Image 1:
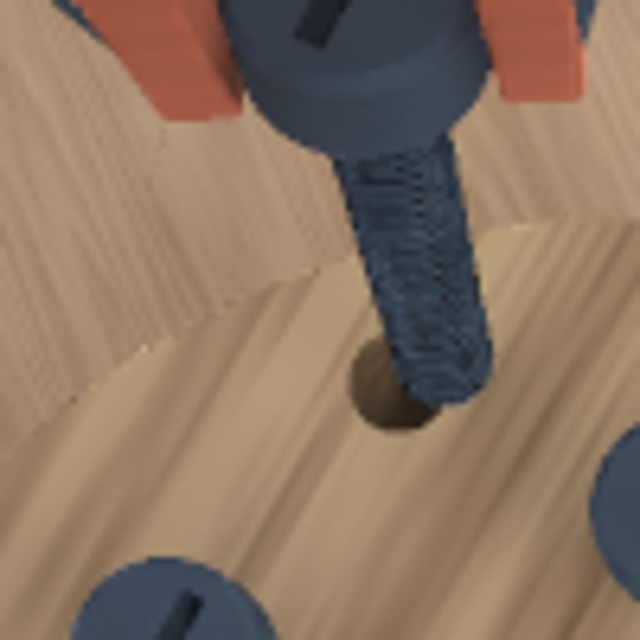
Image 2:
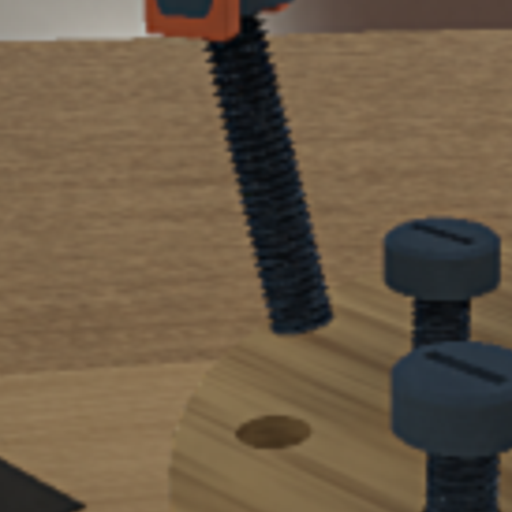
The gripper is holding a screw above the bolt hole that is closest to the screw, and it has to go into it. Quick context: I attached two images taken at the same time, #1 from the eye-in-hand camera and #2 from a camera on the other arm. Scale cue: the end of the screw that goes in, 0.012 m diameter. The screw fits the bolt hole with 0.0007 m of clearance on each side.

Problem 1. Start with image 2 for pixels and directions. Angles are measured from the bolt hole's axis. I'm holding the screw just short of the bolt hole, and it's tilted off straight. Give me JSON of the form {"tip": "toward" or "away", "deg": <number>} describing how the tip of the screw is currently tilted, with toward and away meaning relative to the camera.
{"tip": "toward", "deg": 7}
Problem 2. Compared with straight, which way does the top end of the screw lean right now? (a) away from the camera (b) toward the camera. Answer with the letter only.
a
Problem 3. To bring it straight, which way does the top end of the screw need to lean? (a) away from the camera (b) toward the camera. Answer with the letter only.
b
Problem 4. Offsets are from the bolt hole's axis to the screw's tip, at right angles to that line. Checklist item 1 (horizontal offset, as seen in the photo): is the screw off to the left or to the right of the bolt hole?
Right
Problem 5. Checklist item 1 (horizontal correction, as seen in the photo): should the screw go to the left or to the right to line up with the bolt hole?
Left
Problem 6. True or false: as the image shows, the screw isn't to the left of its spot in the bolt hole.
True
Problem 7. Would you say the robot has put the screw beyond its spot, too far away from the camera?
Yes
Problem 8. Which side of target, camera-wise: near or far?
Far.
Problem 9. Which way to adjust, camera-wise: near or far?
Near.
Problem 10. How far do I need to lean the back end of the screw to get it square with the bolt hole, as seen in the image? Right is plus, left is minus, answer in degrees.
11°
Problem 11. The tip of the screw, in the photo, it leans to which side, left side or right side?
right
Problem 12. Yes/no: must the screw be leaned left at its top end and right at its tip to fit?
no
